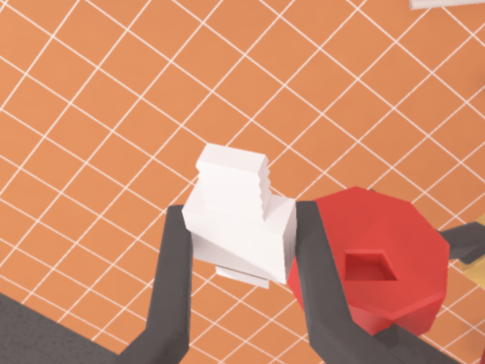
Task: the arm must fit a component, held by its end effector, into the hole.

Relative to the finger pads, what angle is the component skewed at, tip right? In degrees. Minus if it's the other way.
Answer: 5.4

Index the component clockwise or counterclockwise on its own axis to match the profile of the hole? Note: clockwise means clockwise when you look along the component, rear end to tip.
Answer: Counterclockwise

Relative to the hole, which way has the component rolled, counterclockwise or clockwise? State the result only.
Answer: Clockwise

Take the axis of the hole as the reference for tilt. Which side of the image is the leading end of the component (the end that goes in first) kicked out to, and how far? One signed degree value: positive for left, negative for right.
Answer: -7.1°

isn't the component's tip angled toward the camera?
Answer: no

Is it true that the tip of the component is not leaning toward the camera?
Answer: Yes

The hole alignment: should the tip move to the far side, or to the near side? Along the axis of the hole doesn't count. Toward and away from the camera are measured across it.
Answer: Far side

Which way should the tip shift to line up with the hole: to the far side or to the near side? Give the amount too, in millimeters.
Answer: Far side, 11.4 mm

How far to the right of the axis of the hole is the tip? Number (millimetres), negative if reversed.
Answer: -26.6
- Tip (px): (248, 268)
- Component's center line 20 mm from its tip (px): (239, 214)
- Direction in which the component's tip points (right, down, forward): [0.09, 0.76, 0.64]
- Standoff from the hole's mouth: 2.6 mm
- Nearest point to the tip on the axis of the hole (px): (370, 258)
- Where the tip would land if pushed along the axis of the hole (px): (247, 274)
